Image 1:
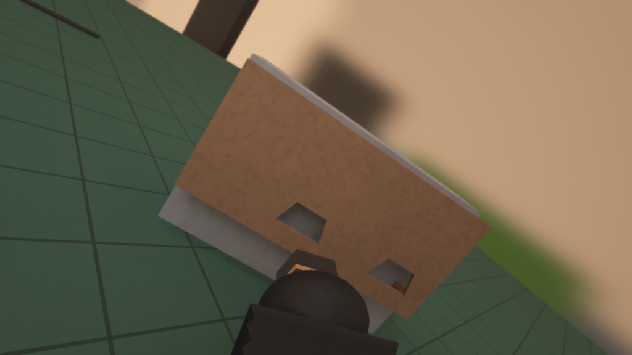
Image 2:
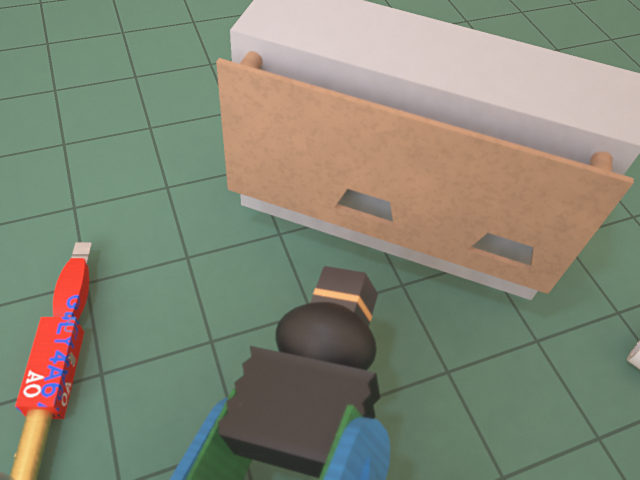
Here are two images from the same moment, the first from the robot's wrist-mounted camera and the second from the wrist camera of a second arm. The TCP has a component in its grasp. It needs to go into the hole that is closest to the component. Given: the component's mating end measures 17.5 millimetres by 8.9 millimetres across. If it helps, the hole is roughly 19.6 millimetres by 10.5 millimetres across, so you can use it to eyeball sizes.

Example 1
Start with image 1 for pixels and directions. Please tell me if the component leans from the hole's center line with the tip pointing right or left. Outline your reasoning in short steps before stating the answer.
Tip at (310, 266)
20 mm back along its center line: (313, 317)
If it were straight, that would be at (310, 315)
The difference has a component of 2.8 px right
At about 4.29 px/mm, that's 2.8 / 4.29 = 0.7 mm
Its rear end leans asin(0.7 / 20) = 2° that way, so its tip points left
So: left
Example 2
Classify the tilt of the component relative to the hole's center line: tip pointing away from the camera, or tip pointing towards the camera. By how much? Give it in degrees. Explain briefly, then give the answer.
Tip at (310, 266)
20 mm back along its center line: (313, 317)
If it were straight, that would be at (310, 315)
The difference has a component of 1.8 px away from the camera
At about 3.5 px/mm, that's 1.8 / 3.5 = 0.5 mm
Its rear end leans asin(0.5 / 20) = 1° that way, so its tip points towards the camera
So: 1° towards
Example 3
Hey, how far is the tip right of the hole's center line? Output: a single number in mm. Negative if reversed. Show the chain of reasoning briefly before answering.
Tip at (310, 266), hole at (304, 222)
Gap along the axis ≈ 26.7 mm
Pushed straight in, it lands at (310, 225)
Its miss has a component of 5.5 px right
Scale that way ≈ 2.68 px/mm
Offset = 5.5 / 2.68 = 2.1 mm
So: +2.1
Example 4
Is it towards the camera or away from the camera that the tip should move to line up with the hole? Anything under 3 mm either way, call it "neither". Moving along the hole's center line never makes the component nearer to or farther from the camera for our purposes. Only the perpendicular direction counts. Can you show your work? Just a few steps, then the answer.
Image 1: tip at (310, 266), hole at (304, 222)
Image 2: tip at (346, 278), hole at (366, 206)
Let g be the gap along the axis, d the offset away from image 1's camera, and s the offset to the right in image 1
s ≈ 2.1 mm
In image 1 it looks 12.8 mm out along the axis: 0.44 g + 0.9 d - 0.02 s = 12.8
In image 2 it looks 20.3 mm out along the axis: 0.77 g + 0.49 d - 0.41 s = 20.3
Solving: g = 26.7 mm, d = 1.2 mm
So: neither
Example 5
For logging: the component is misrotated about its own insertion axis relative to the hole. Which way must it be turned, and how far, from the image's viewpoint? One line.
clockwise 13 degrees
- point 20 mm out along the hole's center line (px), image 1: (303, 250)
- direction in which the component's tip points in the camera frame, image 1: [-0.05, -0.33, 0.94]
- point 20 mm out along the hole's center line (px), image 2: (345, 256)
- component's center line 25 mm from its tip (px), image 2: (320, 357)
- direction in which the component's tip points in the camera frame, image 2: [0.30, -0.76, 0.58]
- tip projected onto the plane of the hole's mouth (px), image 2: (373, 208)
